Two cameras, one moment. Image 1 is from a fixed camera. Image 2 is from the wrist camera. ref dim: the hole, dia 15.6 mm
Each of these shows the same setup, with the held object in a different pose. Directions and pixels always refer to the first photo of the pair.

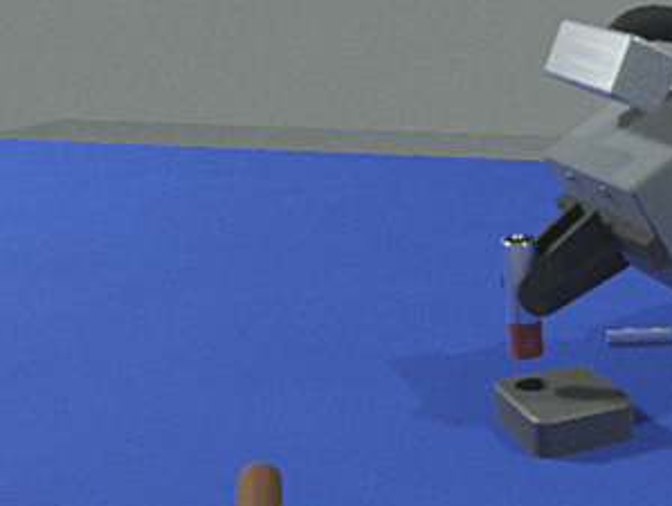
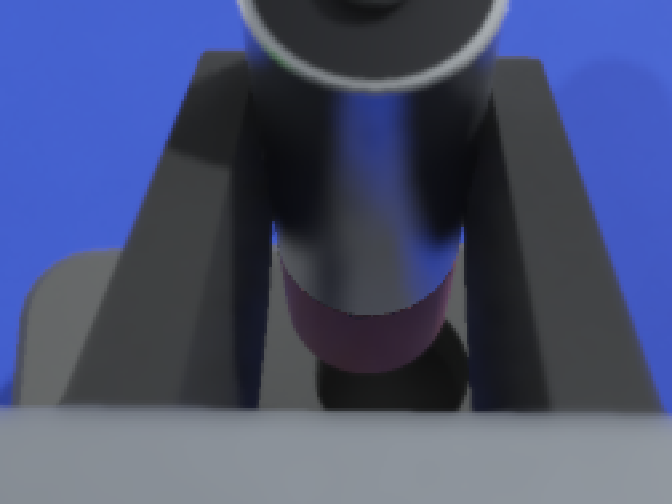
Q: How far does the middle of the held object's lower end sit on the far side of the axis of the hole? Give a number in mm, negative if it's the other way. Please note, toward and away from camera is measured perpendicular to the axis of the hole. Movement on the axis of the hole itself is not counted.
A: -3.3
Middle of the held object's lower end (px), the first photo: (527, 354)
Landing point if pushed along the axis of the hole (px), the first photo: (528, 387)
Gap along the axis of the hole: 15.3 mm

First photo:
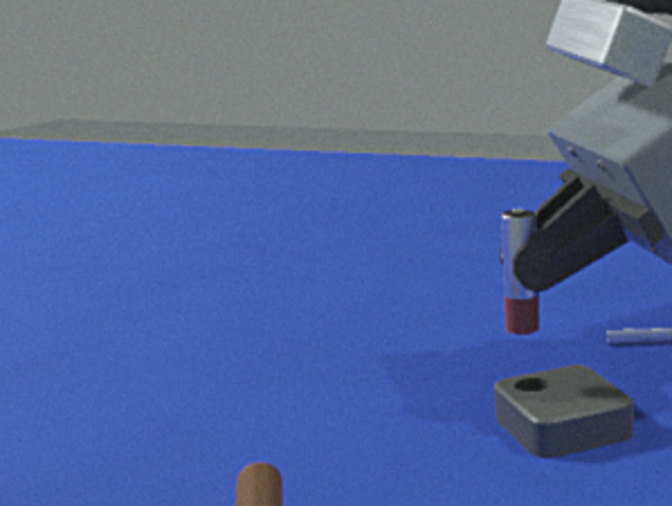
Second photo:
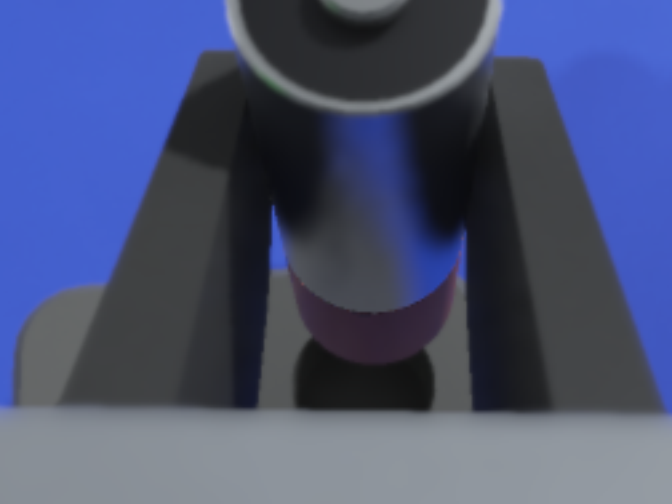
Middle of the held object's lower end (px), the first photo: (522, 329)
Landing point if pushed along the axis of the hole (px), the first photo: (525, 384)
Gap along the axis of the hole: 25.1 mm

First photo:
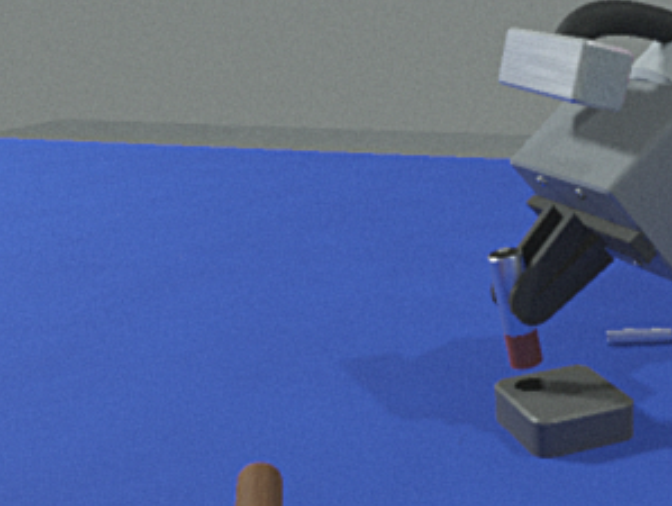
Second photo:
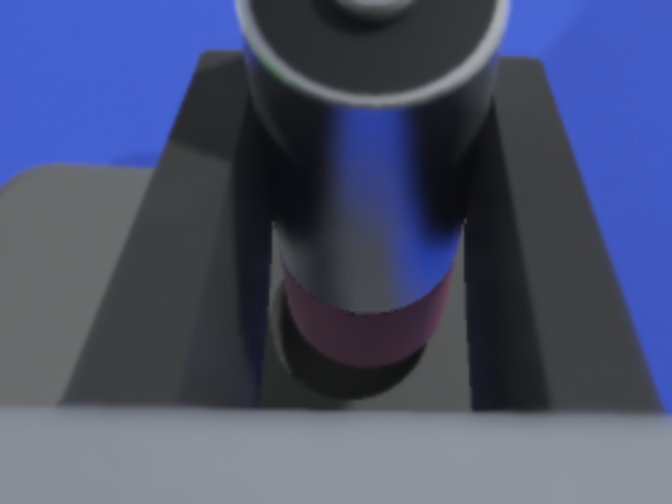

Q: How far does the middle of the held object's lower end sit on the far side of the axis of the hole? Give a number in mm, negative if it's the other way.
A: +1.1
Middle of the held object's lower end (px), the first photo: (527, 363)
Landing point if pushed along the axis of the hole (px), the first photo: (527, 383)
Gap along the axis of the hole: 9.6 mm

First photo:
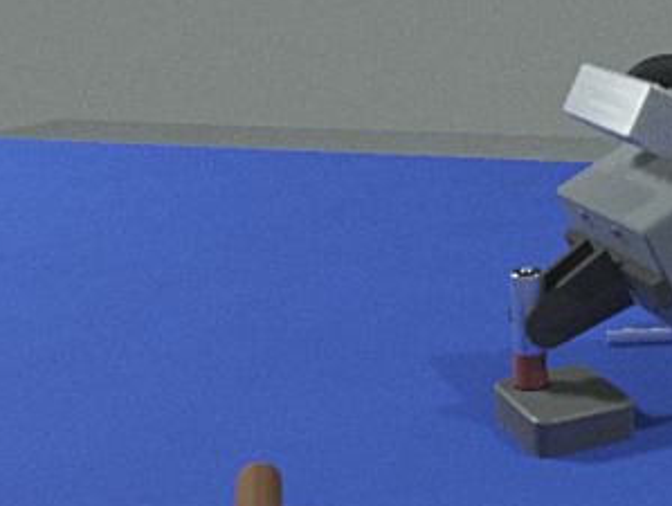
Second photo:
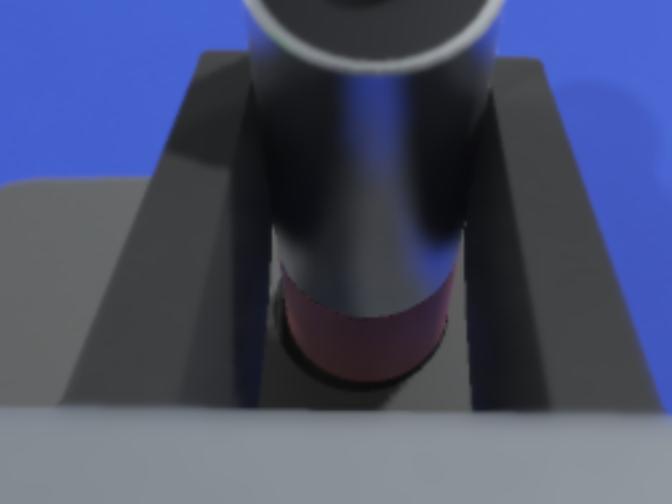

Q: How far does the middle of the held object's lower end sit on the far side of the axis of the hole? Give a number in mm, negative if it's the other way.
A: +0.5
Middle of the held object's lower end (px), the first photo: (531, 383)
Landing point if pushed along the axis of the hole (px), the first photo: (531, 384)
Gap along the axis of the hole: 0.2 mm

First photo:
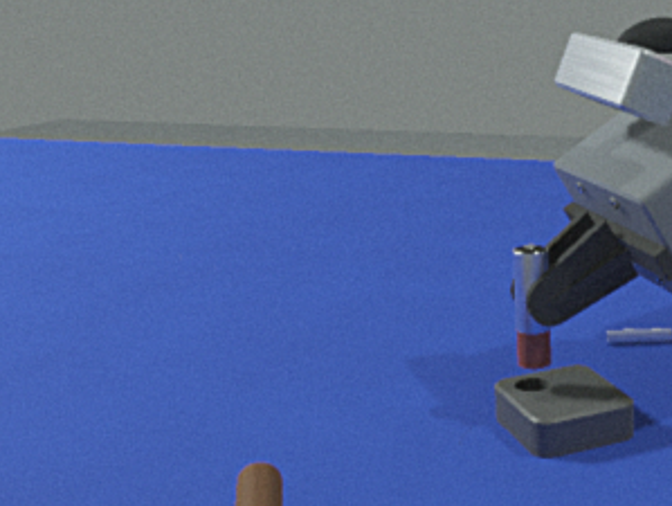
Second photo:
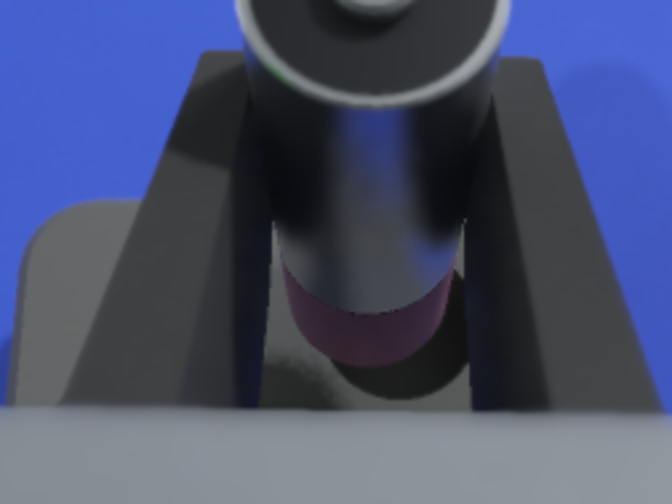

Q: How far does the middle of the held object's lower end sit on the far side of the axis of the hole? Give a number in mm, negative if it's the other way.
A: -2.9
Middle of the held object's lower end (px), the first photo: (534, 363)
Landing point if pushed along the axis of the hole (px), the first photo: (535, 387)
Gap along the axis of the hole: 10.6 mm

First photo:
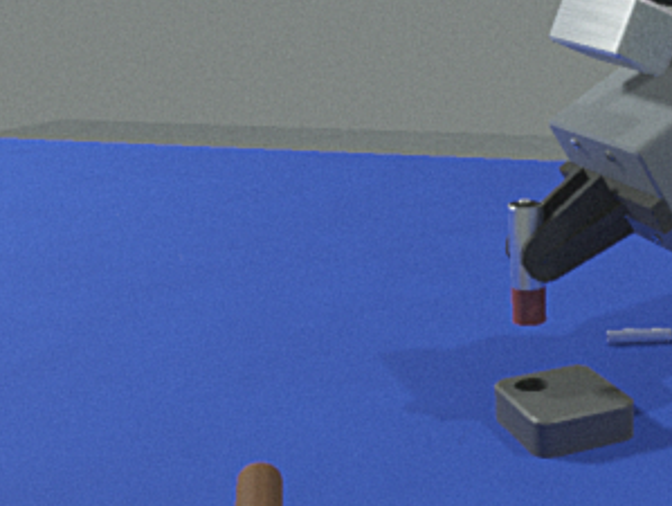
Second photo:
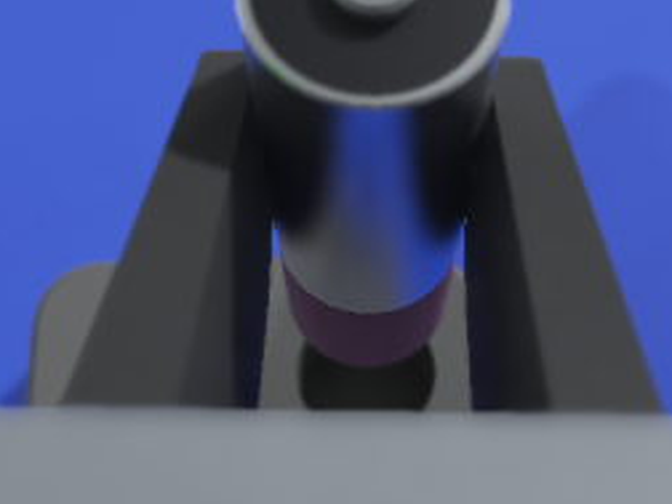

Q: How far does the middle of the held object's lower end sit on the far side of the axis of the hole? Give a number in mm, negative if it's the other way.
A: 0.0
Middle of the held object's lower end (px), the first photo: (529, 321)
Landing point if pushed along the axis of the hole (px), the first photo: (532, 384)
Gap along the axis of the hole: 28.6 mm
